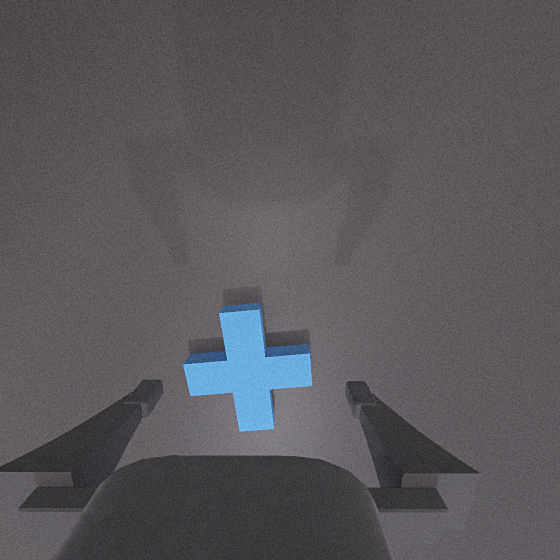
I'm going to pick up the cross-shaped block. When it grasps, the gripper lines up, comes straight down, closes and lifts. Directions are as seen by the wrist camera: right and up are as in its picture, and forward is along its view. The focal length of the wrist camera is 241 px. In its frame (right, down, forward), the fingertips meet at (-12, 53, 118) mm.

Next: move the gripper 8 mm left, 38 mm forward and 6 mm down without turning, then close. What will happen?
The fingers miss it, and close on air.

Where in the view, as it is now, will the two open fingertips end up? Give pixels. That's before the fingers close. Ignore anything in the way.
(179, 370) and (317, 371)

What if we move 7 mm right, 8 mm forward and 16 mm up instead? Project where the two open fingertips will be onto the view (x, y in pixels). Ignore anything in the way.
(185, 348) and (354, 350)
